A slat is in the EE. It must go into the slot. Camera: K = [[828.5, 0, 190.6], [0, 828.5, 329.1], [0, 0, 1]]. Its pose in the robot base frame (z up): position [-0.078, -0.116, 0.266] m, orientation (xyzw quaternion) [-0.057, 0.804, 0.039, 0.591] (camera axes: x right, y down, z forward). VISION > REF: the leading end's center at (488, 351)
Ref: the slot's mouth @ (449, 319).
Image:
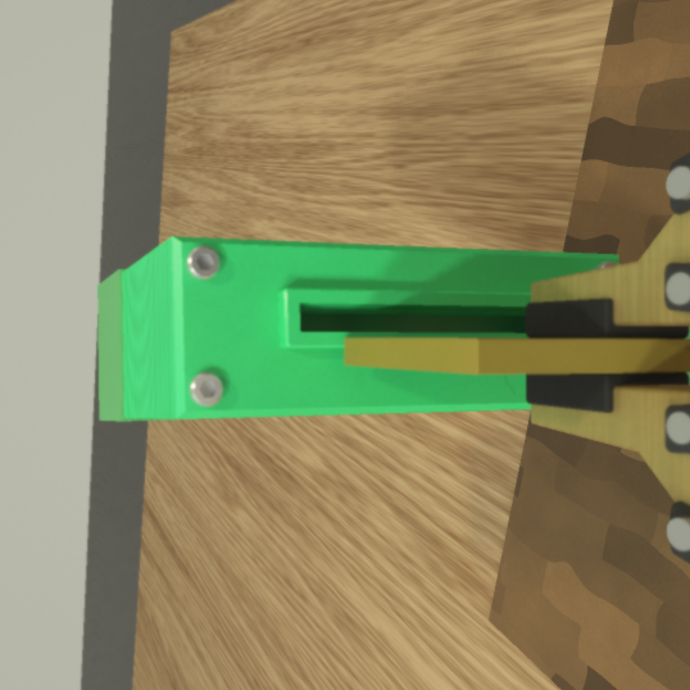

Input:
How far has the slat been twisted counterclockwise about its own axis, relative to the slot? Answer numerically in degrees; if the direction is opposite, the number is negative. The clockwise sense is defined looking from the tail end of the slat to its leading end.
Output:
0
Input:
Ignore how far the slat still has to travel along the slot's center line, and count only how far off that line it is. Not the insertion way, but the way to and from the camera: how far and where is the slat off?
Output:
7.9 mm too far from the camera
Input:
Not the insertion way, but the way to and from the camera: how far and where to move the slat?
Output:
7.9 mm closer to the camera
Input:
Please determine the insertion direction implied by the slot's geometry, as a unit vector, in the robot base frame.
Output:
[0.97, 0.23, 0.00]
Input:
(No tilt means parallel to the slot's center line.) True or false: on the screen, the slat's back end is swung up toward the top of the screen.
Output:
False
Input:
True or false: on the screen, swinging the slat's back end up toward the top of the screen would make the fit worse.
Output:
False
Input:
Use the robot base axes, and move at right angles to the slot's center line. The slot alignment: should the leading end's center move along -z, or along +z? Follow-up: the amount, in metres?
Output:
+z, 0.0088 m
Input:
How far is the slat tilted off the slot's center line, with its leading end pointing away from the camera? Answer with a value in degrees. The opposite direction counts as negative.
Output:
1
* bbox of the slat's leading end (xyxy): [343, 337, 618, 365]
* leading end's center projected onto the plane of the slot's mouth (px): (487, 351)
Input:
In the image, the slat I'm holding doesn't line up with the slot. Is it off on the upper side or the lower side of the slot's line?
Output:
lower
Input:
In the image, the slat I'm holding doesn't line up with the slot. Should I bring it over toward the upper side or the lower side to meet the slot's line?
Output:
upper
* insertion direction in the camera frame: [-0.30, 0.10, 0.95]
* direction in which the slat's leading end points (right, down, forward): [-0.29, 0.01, 0.96]
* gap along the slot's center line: 0.0005 m
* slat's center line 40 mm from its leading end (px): (644, 355)
